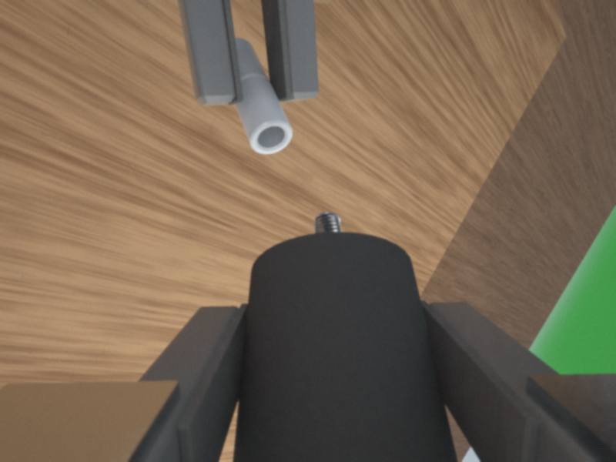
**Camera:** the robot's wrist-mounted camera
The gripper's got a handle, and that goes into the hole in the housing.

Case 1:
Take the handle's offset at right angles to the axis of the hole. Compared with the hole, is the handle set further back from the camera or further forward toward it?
Further back
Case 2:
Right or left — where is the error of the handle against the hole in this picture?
Right
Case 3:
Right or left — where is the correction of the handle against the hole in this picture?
Left
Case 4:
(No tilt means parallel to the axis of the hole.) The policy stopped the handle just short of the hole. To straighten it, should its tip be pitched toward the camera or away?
Its tip should be pitched toward the camera.
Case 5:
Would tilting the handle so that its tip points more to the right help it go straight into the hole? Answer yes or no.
no
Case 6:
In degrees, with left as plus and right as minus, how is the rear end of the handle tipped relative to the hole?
+17.2°
